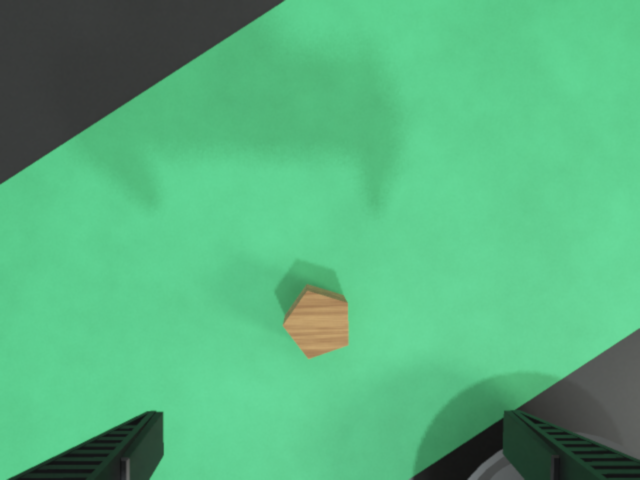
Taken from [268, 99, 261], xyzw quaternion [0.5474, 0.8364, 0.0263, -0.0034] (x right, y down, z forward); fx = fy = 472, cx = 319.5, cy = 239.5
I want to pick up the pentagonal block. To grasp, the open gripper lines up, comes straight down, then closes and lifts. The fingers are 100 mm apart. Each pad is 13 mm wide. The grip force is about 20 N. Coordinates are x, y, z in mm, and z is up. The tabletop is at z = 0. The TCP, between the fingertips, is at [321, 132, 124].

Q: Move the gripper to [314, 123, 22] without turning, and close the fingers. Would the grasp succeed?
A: Yes.

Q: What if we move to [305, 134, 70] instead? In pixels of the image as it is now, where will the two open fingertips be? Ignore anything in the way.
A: [223, 339] and [467, 340]

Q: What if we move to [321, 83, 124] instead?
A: [5, 368] and [353, 368]
